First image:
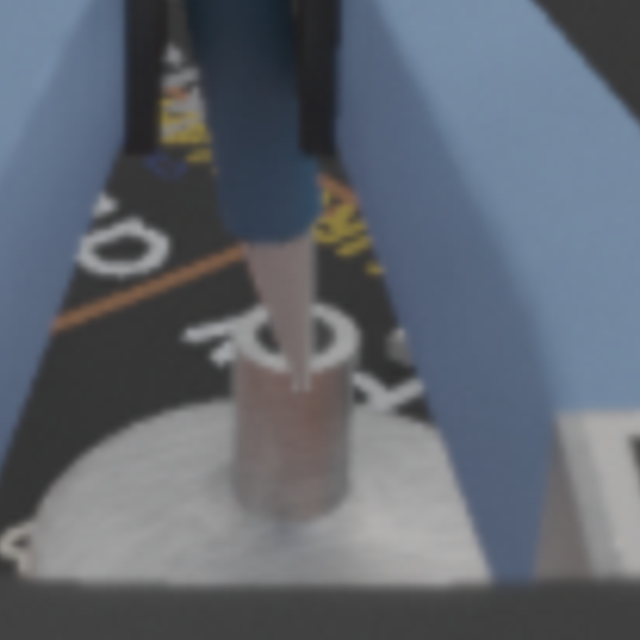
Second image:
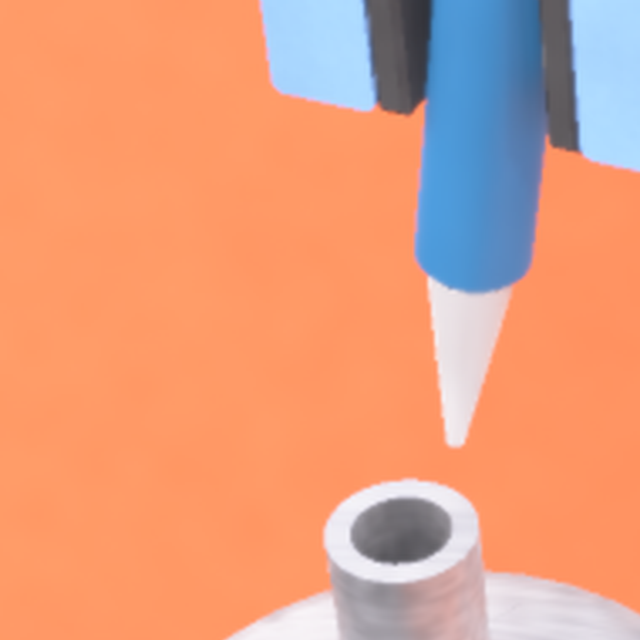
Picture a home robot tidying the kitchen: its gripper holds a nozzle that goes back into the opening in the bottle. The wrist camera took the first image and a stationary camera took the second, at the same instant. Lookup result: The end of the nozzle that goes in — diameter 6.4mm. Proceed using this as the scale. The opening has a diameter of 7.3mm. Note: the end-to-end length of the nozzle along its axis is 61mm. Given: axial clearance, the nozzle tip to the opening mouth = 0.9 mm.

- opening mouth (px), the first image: (295, 335)
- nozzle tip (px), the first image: (304, 388)
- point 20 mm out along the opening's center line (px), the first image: (303, 143)
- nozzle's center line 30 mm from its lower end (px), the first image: (251, 83)
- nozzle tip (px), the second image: (455, 440)
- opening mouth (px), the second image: (401, 530)
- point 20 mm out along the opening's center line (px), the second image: (374, 302)
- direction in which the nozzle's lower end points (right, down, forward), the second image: [-0.08, 0.74, 0.67]
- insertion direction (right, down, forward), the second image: [0.07, 0.79, 0.61]
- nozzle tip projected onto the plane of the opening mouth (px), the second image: (456, 450)
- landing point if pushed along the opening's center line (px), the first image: (303, 396)
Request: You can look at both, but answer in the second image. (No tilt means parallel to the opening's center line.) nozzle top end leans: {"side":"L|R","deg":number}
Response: {"side":"R","deg":8.2}
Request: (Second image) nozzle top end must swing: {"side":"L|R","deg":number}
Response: {"side":"L","deg":8.2}
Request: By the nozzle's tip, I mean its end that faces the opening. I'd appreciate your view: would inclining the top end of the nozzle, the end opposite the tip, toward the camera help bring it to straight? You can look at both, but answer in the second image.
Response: No
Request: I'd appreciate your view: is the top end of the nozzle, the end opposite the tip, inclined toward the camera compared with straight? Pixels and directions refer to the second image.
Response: Yes
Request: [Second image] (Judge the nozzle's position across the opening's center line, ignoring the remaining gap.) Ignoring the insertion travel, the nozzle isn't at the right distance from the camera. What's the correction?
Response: Bring it closer to the camera.
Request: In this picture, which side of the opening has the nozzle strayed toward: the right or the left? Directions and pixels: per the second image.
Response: It has strayed toward the right.
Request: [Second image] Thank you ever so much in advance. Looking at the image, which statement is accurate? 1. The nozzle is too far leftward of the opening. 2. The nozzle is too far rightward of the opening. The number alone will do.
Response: 2
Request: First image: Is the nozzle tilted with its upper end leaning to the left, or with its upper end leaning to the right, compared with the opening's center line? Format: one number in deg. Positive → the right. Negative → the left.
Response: -9.7
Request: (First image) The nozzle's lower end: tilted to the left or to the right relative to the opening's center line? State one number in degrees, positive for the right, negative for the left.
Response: 9.7
